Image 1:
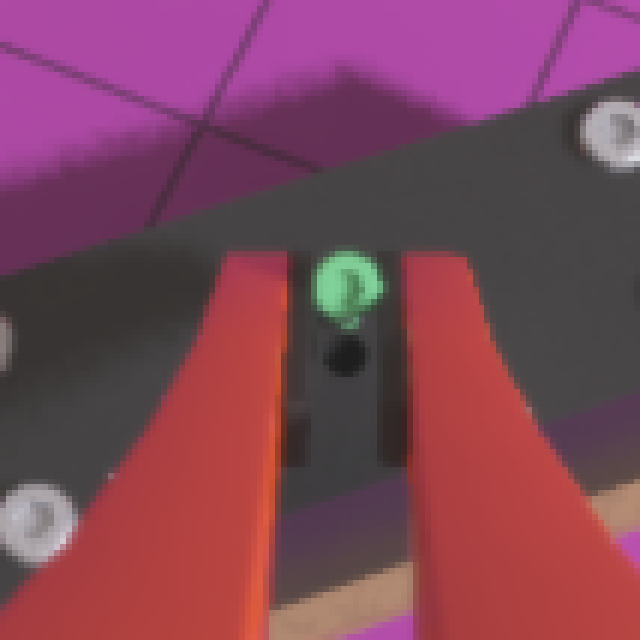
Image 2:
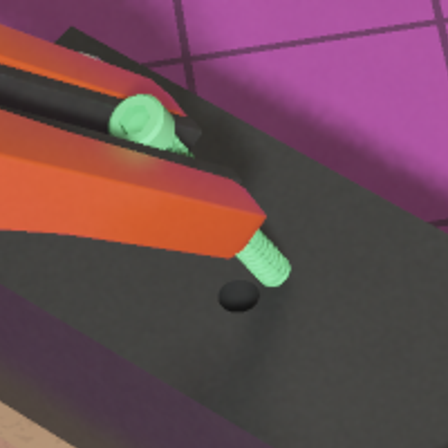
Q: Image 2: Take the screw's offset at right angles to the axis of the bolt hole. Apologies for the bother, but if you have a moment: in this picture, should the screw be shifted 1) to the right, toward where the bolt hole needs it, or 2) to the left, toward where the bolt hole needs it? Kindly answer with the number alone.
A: 2
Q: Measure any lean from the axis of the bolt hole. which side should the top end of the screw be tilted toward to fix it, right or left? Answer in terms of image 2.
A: right
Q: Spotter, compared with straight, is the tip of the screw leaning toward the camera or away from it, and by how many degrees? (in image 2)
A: Away from the camera, 8.1°
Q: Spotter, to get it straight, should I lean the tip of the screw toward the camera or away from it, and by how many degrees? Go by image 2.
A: Toward the camera, 8.1°
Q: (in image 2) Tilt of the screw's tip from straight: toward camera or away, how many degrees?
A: Away, 8.1°
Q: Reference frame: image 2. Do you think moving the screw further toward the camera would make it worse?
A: No
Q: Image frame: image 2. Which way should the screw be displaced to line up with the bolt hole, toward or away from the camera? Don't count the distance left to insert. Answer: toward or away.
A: toward
